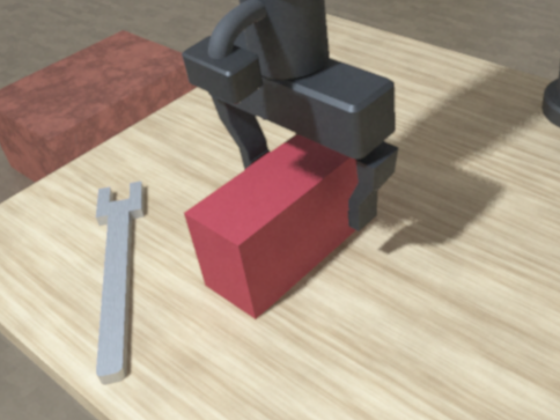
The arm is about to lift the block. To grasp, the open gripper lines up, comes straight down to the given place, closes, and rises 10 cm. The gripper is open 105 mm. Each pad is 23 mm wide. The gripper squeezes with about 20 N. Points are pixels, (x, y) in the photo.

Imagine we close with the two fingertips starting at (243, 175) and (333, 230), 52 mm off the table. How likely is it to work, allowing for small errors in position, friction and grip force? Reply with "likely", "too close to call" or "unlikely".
likely
